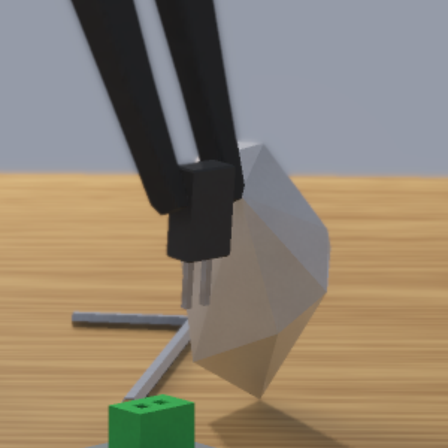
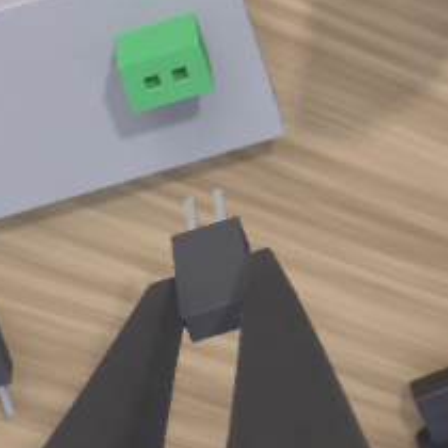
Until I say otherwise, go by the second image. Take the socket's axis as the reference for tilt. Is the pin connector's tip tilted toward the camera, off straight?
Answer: Yes.
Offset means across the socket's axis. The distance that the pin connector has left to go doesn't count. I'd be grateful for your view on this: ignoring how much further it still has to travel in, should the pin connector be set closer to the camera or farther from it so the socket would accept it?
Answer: closer
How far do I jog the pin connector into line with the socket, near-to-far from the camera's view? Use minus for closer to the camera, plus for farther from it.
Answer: -7.3 mm
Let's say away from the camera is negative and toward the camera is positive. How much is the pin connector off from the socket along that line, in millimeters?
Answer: -7.3 mm
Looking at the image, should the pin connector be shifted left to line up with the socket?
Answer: Yes
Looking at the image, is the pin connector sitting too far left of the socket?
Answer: No
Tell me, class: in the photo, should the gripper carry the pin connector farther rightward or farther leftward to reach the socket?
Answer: It should carry it farther leftward.
